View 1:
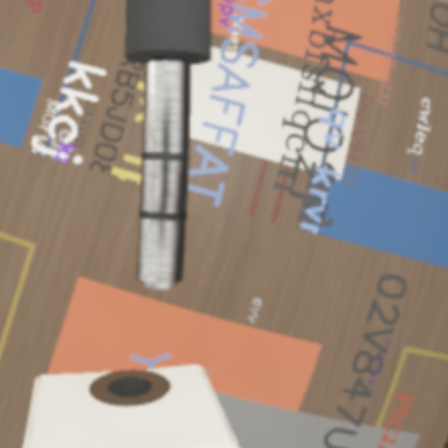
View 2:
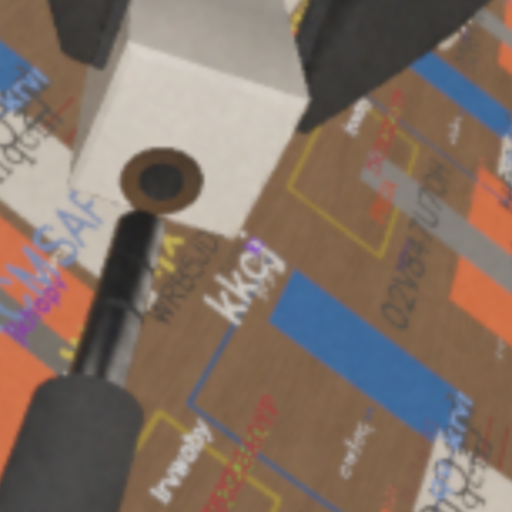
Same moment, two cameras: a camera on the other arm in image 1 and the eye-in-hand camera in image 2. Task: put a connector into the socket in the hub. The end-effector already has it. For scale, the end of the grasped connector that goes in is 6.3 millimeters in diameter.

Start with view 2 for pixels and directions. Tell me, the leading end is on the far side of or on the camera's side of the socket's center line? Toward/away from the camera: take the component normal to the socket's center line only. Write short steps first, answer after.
View 2: leading end at (141, 224), socket at (161, 181)
View 1: leading end at (159, 285), socket at (129, 387)
Let g be the gap along the axis, d the offset away from view 2's camera, and s the offset to the right in view 2
s ≈ -2.3 mm
In view 2 it looks 5.4 mm out along the axis: 0.58 g + 0.81 d + 0.01 s = 5.4
In view 1 it looks 13.3 mm out along the axis: 0.88 g + 0.43 d - 0.18 s = 13.3
Solving: g = 17.5 mm, d = -5.8 mm
So: Camera's side
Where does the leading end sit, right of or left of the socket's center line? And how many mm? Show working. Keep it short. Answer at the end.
Leading end at (141, 224), socket at (161, 181)
Gap along the axis ≈ 17.5 mm
Pushed straight in, it lands at (147, 147)
Its miss has a component of 16.2 px left
Scale that way ≈ 7.06 px/mm
Offset = 16.2 / 7.06 = 2.3 mm
So: 2.3 mm left
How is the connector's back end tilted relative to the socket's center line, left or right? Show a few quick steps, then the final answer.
Leading end at (141, 224)
30 mm back along its center line: (86, 410)
If it were straight, that would be at (124, 405)
The difference has a component of 37.2 px left
At about 10.03 px/mm, that's 37.2 / 10.03 = 3.7 mm
Its back end leans asin(3.7 / 30) = 7° that way, so its leading end points right
So: Left
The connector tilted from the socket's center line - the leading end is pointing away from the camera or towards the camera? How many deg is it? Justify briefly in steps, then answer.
Leading end at (141, 224)
30 mm back along its center line: (86, 410)
If it were straight, that would be at (124, 405)
The difference has a component of 9.3 px away from the camera
At about 6.31 px/mm, that's 9.3 / 6.31 = 1.5 mm
Its back end leans asin(1.5 / 30) = 3° that way, so its leading end points towards the camera
So: 3° towards
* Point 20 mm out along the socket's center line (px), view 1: (124, 259)
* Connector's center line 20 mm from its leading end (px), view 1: (166, 133)
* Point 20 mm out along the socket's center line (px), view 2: (156, 273)
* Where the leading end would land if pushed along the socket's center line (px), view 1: (161, 400)
